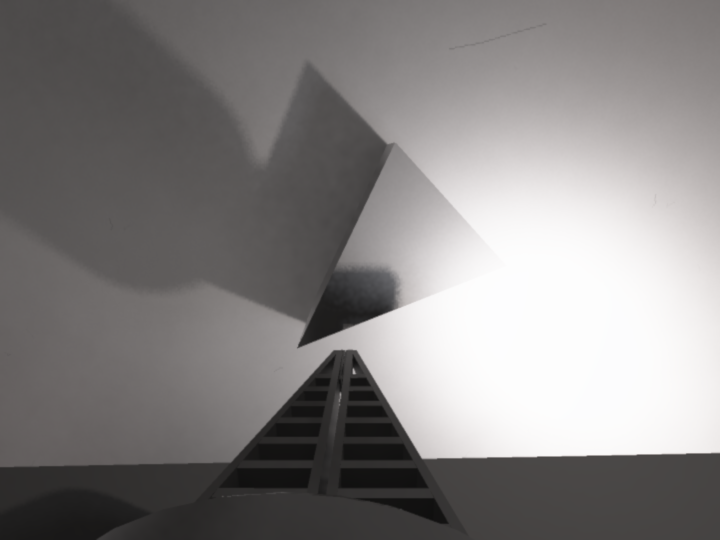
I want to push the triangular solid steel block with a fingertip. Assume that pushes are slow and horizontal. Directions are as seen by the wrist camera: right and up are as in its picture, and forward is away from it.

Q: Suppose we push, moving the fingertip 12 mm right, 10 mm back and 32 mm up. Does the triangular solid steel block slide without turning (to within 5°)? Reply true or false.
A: false

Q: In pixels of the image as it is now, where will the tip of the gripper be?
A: (378, 269)

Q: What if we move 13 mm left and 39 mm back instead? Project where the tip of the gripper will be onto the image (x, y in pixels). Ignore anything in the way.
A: (292, 386)
